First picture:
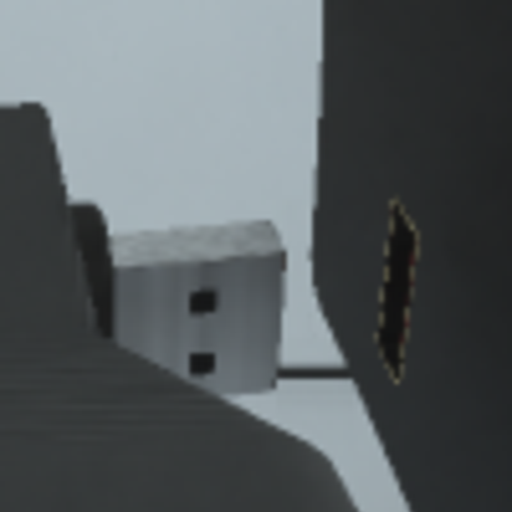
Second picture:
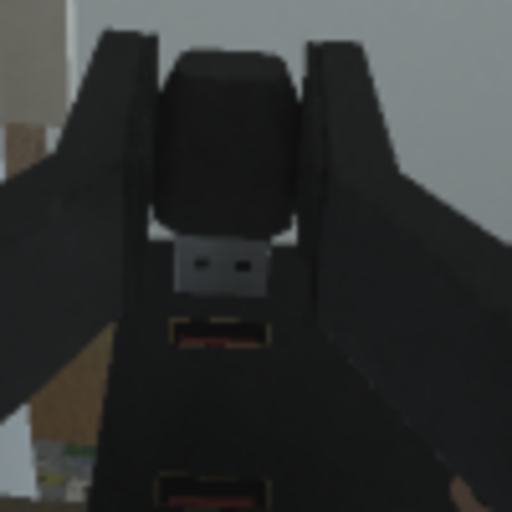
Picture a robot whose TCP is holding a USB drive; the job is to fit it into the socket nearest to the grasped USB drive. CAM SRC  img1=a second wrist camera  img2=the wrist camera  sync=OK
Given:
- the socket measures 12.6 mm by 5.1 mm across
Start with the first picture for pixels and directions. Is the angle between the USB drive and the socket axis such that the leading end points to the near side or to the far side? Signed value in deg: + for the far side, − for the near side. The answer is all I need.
0

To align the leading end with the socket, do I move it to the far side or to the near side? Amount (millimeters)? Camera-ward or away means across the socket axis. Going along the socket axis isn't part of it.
0.1 mm to the far side
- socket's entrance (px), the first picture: (397, 292)
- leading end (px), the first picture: (275, 307)
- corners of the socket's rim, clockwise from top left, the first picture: (394, 198), (417, 236), (398, 383), (378, 342)
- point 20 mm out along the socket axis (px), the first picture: (124, 321)
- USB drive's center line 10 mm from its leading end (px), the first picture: (136, 320)
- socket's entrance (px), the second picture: (218, 333)
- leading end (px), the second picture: (220, 285)
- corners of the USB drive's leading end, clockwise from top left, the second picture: (175, 273), (267, 277), (267, 298), (173, 293)
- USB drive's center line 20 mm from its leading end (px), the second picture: (226, 169)
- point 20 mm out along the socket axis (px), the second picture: (223, 224)
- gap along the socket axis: 9.2 mm
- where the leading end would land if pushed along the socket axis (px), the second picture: (218, 334)
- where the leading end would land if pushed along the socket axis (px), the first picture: (397, 293)

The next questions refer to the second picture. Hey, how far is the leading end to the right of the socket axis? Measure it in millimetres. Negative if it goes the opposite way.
0.0
